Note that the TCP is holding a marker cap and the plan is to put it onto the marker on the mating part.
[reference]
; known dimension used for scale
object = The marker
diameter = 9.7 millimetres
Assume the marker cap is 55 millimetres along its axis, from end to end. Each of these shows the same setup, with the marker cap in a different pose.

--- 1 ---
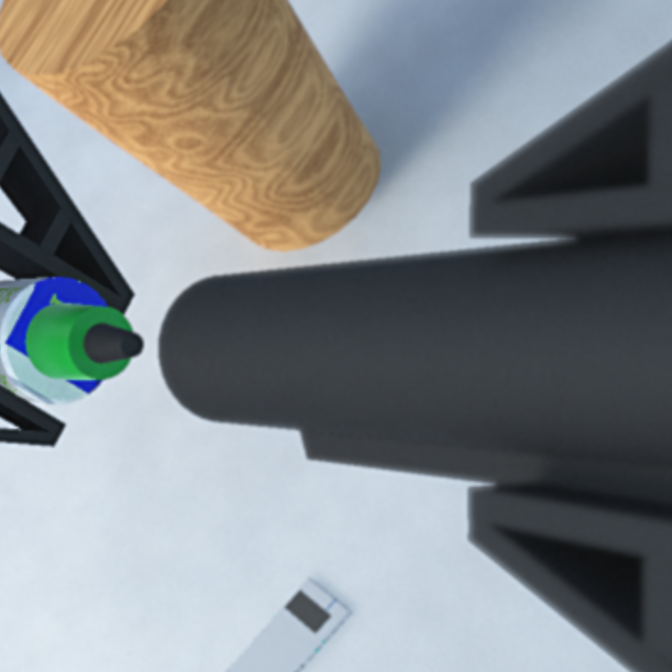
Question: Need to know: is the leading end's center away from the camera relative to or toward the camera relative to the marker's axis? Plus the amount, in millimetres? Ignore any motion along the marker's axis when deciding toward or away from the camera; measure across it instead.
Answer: Toward, 5 mm
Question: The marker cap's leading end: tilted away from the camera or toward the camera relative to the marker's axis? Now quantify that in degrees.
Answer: Away, 1°

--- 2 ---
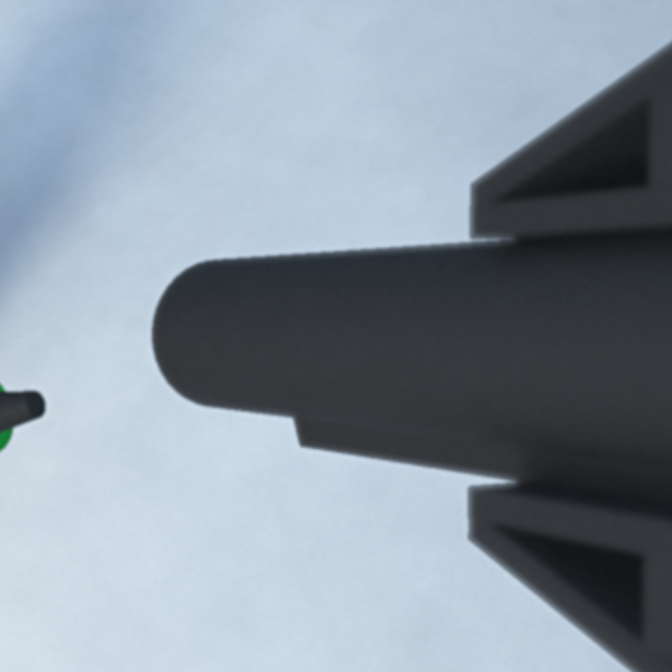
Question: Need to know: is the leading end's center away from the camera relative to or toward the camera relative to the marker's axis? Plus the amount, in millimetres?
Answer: Away, 4 mm
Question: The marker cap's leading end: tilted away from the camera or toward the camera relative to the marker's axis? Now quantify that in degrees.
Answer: Away, 25°

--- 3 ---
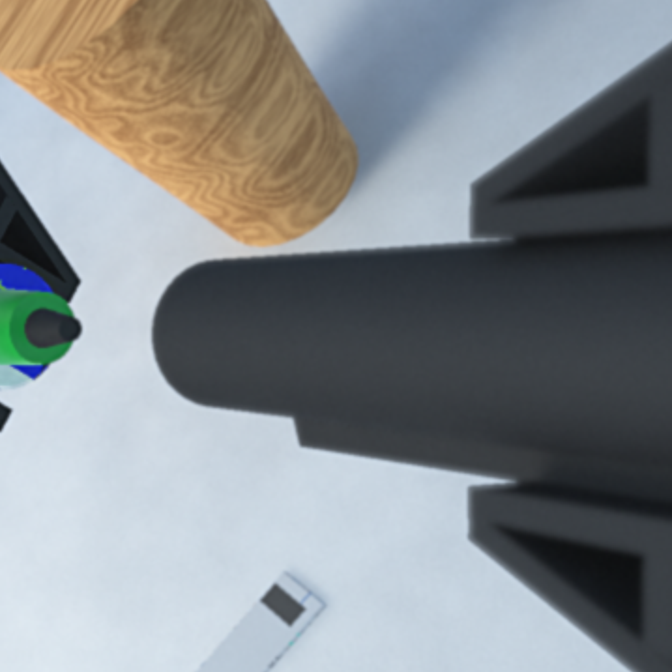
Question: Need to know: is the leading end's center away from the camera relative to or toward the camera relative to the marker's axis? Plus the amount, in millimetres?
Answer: 0 mm
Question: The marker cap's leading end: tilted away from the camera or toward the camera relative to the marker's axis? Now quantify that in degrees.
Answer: 0°

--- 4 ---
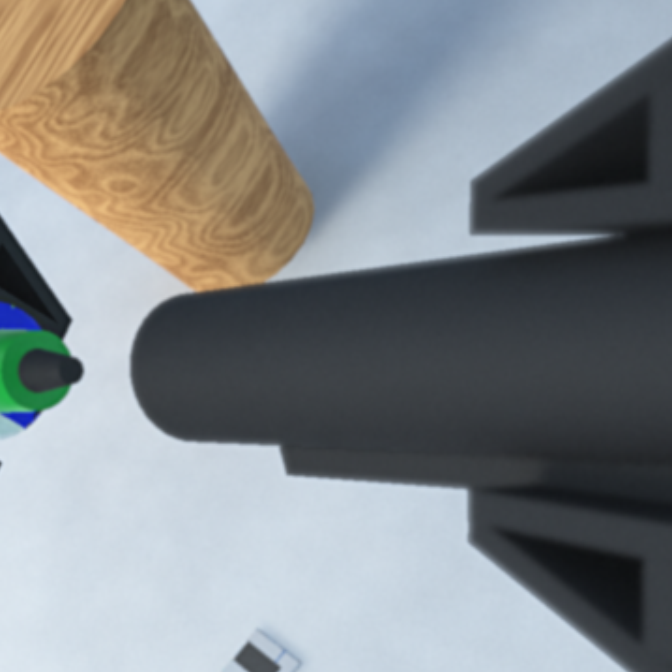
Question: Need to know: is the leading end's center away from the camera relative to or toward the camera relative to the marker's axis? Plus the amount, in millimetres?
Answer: Away, 4 mm
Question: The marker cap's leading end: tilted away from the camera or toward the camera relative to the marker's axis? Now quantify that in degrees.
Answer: Toward, 2°

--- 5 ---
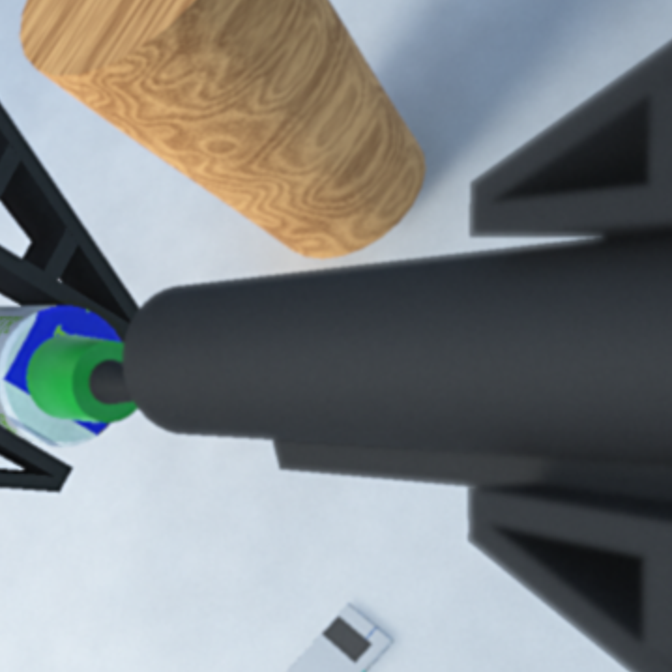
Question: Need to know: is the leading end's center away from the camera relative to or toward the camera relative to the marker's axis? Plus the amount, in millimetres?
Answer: Toward, 2 mm
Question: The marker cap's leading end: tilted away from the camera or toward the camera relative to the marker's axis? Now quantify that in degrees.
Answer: Toward, 7°

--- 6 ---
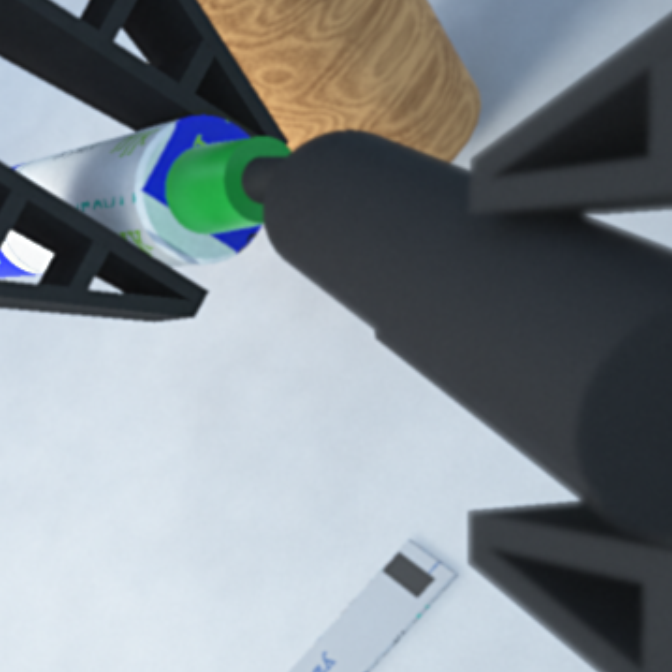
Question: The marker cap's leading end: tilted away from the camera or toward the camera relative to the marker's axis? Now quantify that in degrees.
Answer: Away, 18°

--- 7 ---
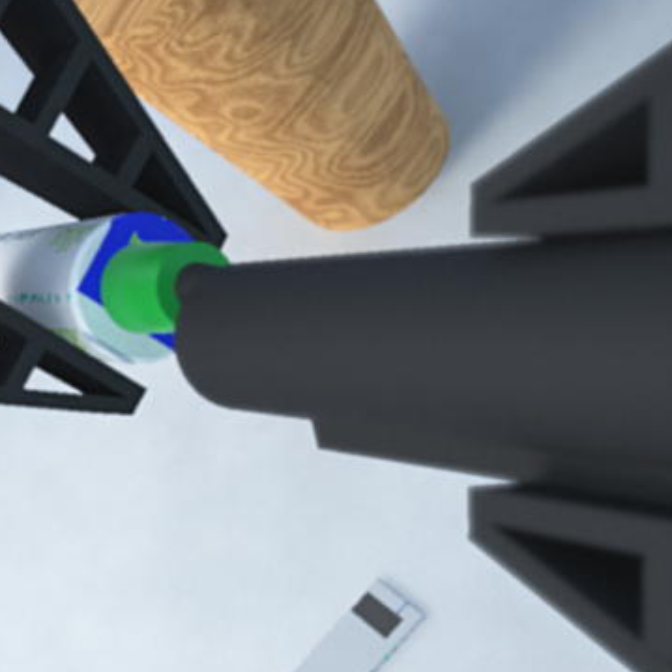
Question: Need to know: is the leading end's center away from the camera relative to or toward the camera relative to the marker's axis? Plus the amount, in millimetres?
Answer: 0 mm
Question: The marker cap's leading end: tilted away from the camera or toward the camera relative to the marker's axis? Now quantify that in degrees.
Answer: Away, 3°

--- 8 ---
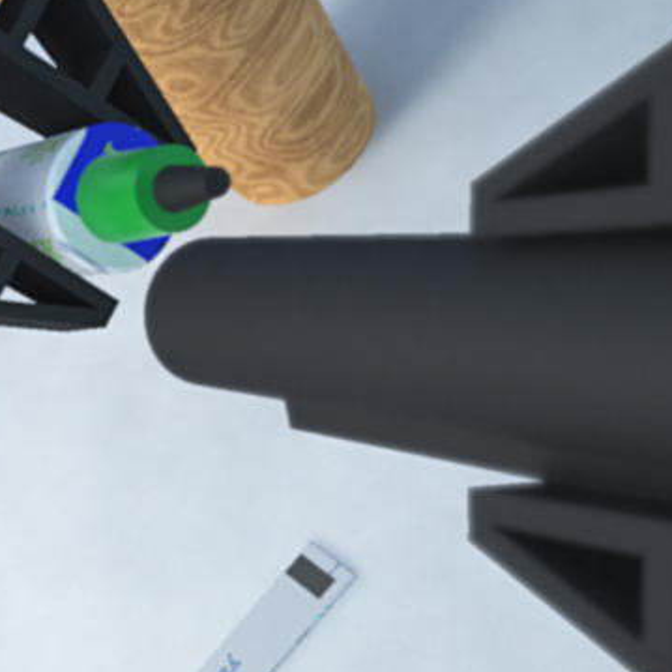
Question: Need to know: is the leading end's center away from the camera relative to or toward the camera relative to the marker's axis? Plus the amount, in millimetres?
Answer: Toward, 3 mm
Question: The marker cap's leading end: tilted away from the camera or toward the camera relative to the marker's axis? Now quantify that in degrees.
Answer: Away, 1°
